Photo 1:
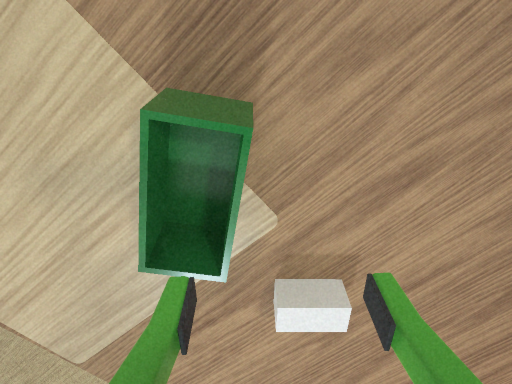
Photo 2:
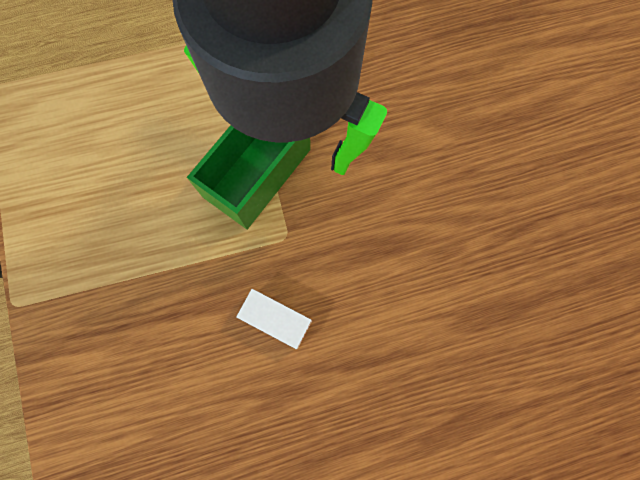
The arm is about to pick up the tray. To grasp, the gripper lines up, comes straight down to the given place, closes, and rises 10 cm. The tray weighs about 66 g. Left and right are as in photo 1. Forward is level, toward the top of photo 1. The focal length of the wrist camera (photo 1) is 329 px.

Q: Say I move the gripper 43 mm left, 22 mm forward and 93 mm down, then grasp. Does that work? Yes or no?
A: Yes

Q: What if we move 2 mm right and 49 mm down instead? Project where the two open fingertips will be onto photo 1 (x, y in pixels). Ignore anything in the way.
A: (213, 218) and (339, 216)

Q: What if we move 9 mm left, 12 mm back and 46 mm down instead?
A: (192, 242) and (316, 240)
